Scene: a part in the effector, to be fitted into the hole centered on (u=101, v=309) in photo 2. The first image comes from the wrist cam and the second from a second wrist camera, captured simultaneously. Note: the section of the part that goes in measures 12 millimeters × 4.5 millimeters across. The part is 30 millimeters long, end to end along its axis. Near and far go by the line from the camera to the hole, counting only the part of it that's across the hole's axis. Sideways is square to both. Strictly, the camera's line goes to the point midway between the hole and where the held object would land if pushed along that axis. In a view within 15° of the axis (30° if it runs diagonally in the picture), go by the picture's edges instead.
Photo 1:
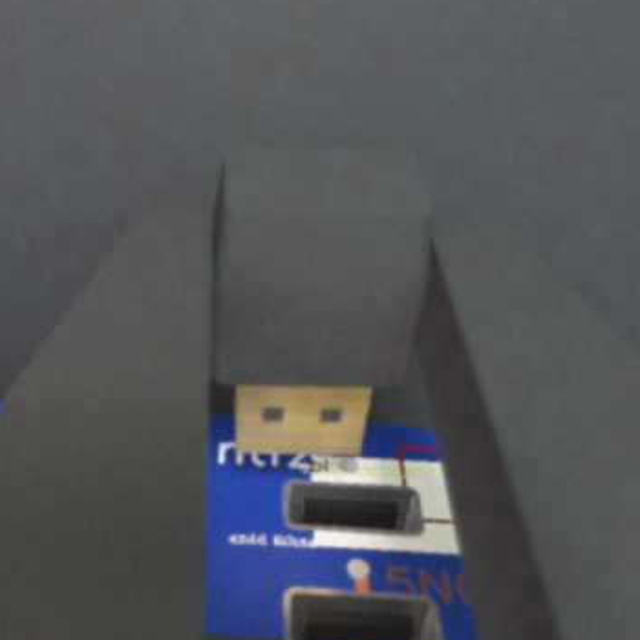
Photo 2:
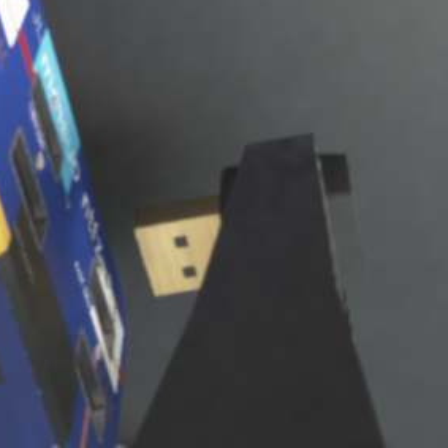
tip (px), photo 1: (296, 437)
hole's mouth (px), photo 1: (352, 507)
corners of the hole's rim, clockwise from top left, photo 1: (288, 483), (412, 491), (419, 532), (289, 524)
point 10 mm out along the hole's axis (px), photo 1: (364, 438)
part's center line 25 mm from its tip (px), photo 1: (318, 228)
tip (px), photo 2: (145, 252)
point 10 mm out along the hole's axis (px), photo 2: (173, 295)
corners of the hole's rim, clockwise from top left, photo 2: (93, 259), (114, 331), (110, 359), (88, 286)
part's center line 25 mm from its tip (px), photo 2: (324, 221)
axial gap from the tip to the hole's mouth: 7.3 mm
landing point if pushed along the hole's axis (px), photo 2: (93, 262)
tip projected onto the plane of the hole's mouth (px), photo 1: (290, 486)
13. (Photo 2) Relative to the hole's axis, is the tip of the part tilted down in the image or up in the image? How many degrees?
up, 1 degree
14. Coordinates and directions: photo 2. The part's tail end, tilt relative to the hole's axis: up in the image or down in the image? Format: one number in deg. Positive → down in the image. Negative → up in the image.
+1
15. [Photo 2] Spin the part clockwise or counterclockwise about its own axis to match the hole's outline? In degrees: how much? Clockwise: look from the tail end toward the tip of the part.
clockwise, 2 degrees
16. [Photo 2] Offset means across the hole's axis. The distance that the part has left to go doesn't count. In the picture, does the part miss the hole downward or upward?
It misses upward in the picture.
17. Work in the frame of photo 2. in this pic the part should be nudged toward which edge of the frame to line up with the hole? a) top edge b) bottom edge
b
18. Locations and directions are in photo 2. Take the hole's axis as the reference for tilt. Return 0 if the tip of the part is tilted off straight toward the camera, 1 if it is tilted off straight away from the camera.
1
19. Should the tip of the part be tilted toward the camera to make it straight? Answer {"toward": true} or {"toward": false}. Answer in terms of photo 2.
{"toward": true}
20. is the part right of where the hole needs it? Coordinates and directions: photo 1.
no
